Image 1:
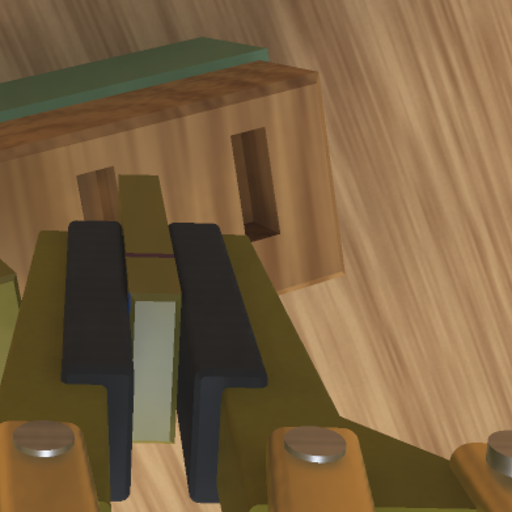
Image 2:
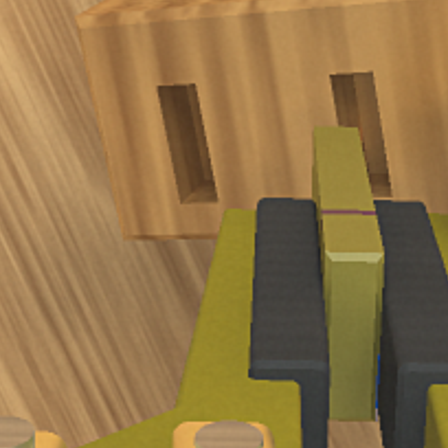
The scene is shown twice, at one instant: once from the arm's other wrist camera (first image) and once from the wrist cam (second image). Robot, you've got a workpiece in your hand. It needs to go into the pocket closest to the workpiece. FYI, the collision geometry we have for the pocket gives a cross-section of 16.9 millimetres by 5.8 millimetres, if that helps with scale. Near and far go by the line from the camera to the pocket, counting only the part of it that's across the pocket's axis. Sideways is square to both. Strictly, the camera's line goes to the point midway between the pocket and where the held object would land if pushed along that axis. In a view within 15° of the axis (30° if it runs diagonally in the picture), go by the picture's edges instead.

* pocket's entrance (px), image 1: (104, 226)
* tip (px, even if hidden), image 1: (136, 232)
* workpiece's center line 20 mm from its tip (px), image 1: (142, 288)
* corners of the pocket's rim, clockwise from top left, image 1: (76, 175), (113, 165), (132, 276), (96, 287)
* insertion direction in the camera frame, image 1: [-0.34, -0.15, 0.93]
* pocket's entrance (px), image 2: (361, 136)
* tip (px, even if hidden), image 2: (333, 191)
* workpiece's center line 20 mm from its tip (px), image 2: (340, 250)
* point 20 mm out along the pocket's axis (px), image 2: (311, 196)
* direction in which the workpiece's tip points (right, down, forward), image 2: [0.00, -0.25, 0.97]
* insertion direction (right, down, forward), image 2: [0.34, -0.32, 0.89]
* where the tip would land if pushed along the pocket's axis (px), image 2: (363, 152)
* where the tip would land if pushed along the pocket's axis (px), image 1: (102, 212)

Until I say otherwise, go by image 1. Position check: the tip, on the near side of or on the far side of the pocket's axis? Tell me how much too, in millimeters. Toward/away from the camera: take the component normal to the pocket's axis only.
1.5 mm to the near side

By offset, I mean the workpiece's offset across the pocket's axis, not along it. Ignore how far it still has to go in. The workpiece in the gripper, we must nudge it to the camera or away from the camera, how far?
Away from the camera, 1.5 mm.

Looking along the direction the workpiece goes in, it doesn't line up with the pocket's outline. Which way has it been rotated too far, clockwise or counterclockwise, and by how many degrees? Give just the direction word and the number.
clockwise 11

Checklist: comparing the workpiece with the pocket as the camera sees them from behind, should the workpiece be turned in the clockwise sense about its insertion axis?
No

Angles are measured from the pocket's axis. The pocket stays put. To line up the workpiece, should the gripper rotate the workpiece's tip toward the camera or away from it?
Rotate the tip 14° toward the camera.

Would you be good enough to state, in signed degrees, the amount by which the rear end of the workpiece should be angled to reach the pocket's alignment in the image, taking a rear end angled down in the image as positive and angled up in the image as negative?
-15°

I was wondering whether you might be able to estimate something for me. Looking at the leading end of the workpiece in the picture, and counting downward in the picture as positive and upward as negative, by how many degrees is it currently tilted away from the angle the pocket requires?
-15°

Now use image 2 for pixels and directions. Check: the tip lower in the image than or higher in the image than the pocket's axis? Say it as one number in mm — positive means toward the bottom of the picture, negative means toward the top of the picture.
2.2
